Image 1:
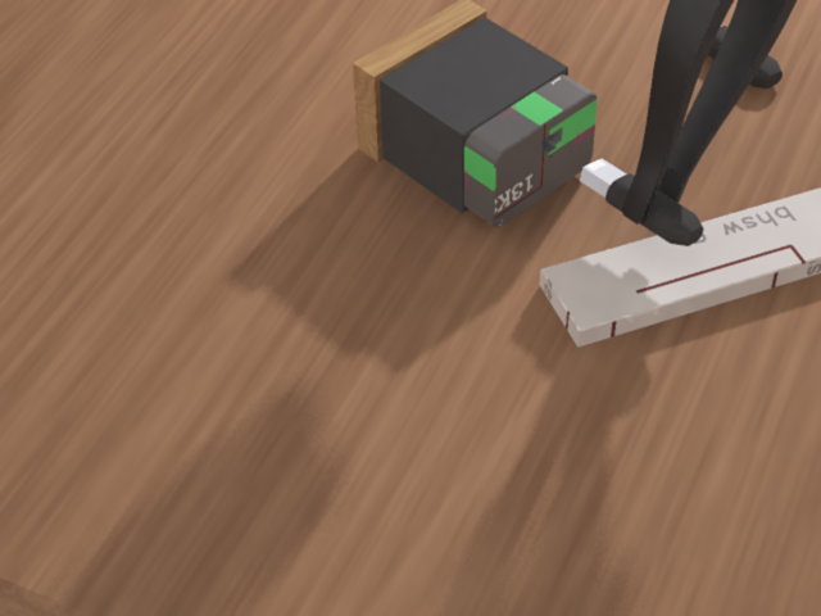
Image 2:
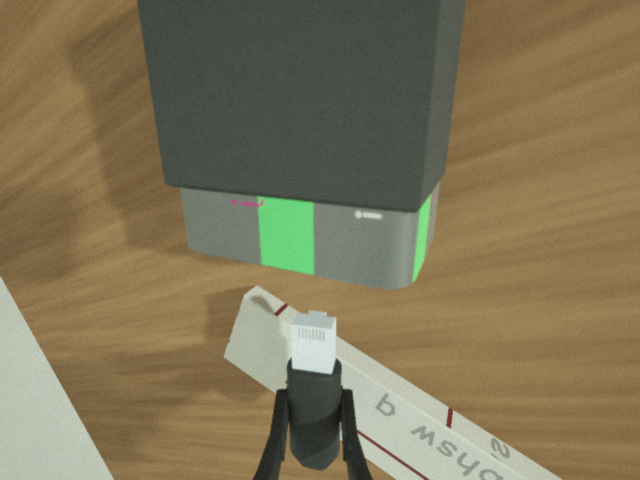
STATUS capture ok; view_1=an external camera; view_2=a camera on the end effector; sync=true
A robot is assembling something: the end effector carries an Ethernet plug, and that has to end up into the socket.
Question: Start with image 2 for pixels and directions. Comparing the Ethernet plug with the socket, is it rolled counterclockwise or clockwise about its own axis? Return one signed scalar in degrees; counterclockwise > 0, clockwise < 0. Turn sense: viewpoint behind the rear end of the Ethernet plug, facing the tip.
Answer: -12
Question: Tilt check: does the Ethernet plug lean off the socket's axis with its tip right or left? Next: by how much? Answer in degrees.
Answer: 0 degrees
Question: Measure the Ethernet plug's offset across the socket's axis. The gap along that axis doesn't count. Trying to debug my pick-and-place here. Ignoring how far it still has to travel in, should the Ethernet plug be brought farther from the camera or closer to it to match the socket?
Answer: Closer
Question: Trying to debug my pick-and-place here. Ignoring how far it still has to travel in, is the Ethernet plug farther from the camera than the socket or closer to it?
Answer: Farther
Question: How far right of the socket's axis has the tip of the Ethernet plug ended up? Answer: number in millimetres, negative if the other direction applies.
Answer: 1
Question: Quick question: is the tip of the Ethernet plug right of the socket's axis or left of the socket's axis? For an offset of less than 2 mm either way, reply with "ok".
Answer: ok
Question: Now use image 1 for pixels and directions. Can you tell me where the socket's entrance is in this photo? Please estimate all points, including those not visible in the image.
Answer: x=552, y=140
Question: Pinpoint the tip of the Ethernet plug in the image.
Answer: x=590, y=169
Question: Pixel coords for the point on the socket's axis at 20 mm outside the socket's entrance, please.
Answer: x=588, y=163
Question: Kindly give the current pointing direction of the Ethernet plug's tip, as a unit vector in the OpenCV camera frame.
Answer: [-0.68, -0.52, 0.51]
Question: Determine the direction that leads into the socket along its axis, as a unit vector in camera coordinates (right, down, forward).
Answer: [-0.68, -0.52, 0.51]
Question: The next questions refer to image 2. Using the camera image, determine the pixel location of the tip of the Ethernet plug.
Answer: x=314, y=320
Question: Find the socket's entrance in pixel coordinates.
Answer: x=309, y=254
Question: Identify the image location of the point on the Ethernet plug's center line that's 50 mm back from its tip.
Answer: x=314, y=450
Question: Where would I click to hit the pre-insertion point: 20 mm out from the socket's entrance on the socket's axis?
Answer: x=310, y=321
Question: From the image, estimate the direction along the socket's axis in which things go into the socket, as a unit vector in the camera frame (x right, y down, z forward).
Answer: [0.00, -0.94, -0.35]
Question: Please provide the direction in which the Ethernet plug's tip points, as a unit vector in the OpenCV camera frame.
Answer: [0.00, -0.94, -0.35]
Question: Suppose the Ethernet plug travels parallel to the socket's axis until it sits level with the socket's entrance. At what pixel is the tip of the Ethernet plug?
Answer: x=313, y=251
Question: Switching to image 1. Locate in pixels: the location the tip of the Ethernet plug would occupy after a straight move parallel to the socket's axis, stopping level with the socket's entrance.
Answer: x=551, y=144
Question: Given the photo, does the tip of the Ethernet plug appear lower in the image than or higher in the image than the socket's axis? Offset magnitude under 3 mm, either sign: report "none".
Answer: none
